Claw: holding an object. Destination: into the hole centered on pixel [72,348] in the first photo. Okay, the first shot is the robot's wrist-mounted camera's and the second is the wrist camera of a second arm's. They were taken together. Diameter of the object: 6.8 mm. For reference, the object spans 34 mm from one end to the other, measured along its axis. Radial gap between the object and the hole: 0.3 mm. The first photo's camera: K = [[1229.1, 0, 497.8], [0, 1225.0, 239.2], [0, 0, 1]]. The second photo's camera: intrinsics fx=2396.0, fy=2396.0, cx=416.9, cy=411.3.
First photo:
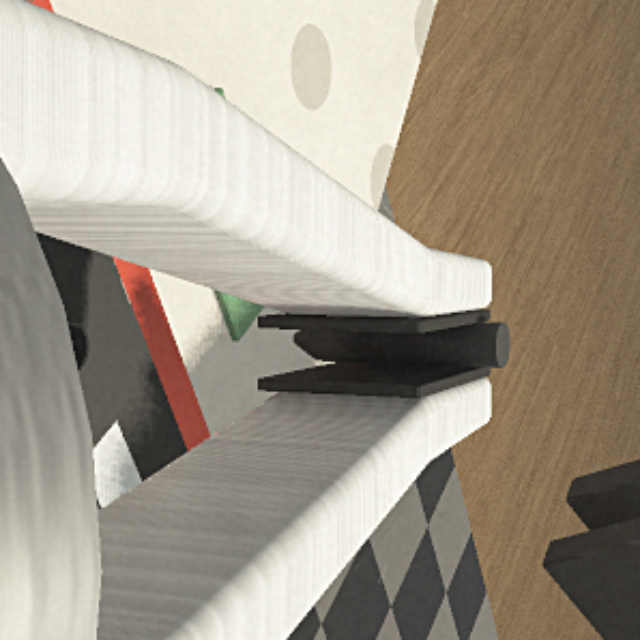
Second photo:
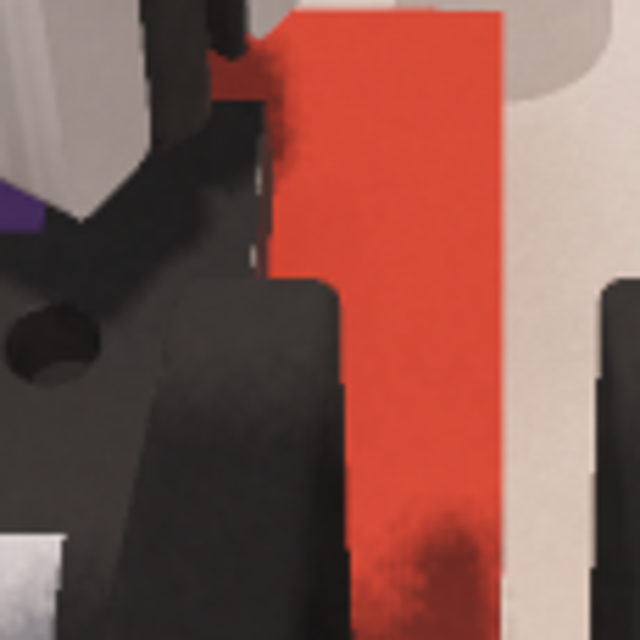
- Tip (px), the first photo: [295, 338]
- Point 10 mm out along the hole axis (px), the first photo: [126, 353]
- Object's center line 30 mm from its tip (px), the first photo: [476, 344]
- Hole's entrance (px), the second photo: [52, 343]
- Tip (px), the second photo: [163, 143]
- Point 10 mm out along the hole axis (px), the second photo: [32, 269]
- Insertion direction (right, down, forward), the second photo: [0.01, 0.52, 0.85]
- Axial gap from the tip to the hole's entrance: 32 mm
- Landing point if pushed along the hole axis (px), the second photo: [205, 397]
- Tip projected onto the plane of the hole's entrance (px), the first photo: [125, 325]

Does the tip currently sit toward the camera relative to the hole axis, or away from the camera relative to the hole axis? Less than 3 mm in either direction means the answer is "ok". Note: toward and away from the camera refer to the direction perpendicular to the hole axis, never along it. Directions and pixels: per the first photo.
Away

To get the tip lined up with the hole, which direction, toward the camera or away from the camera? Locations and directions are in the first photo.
Toward

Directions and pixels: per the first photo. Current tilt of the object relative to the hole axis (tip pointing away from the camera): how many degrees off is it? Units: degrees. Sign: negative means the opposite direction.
-1

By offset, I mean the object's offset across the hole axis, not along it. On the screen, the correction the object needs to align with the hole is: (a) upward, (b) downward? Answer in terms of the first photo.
(b) downward

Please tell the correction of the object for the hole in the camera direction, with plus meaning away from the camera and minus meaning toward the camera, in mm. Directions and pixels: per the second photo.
+8 mm
